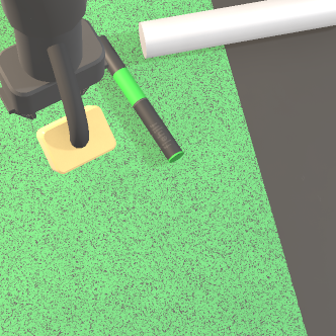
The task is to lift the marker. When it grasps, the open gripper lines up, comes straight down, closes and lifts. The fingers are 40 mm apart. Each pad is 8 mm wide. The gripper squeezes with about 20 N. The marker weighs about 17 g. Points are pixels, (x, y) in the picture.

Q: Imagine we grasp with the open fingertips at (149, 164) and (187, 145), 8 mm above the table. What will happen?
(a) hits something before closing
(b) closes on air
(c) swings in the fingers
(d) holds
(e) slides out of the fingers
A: d
